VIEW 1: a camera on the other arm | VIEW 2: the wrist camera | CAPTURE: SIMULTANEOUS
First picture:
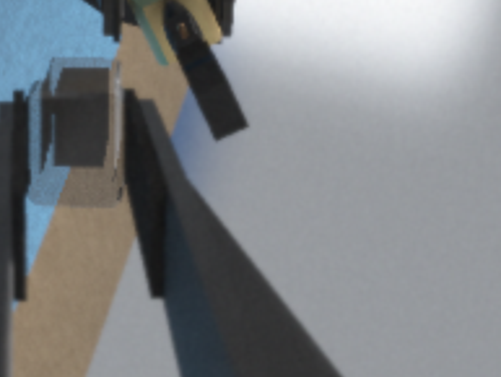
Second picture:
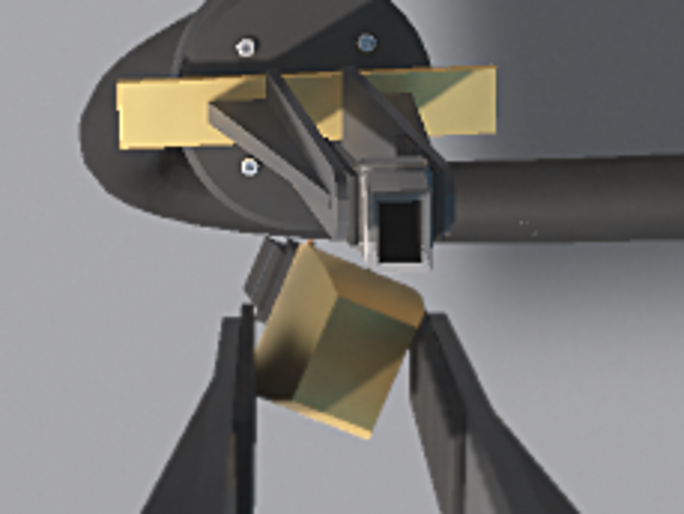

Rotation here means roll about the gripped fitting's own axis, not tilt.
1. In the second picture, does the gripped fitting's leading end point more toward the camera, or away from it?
away

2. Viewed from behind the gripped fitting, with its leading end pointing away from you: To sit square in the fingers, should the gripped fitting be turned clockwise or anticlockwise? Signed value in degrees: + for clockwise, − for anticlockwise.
-24.6
